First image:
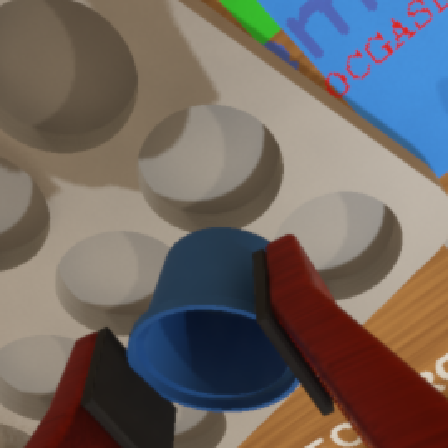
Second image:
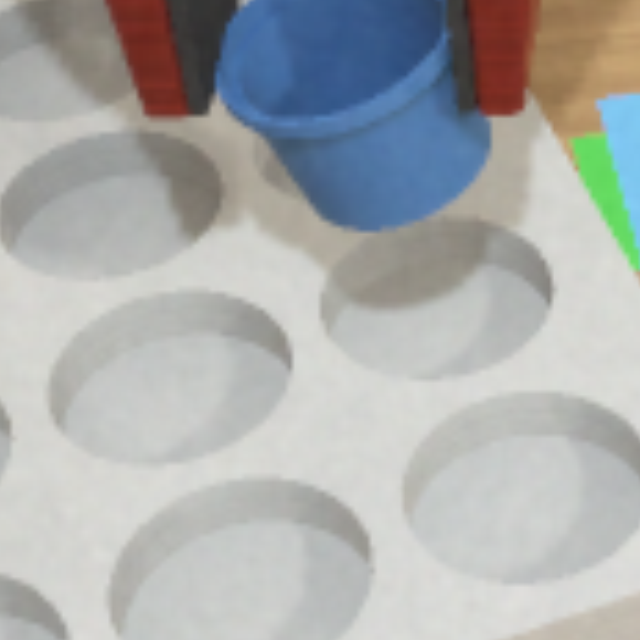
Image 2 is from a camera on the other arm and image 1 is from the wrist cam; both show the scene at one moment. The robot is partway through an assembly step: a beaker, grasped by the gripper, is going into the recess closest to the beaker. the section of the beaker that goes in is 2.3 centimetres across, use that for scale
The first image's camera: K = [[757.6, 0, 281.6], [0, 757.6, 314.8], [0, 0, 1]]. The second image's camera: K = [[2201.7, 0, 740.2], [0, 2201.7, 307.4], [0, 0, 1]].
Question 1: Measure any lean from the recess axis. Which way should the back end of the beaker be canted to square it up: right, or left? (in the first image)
It should be canted right.
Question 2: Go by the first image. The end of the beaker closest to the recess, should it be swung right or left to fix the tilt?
It should be swung left.
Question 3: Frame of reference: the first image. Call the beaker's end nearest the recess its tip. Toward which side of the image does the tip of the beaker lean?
Right
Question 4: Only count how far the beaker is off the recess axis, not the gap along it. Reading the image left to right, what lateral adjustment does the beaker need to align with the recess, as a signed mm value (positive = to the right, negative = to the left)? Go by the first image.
-1.1 mm
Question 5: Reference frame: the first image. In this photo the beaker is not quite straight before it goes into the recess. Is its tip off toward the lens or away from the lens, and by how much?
Toward the lens, 9.1°
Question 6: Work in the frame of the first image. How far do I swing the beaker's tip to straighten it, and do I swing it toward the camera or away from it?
9.1°, away from the camera
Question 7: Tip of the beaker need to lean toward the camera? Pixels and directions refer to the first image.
No
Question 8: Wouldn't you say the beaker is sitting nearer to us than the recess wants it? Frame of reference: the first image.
No
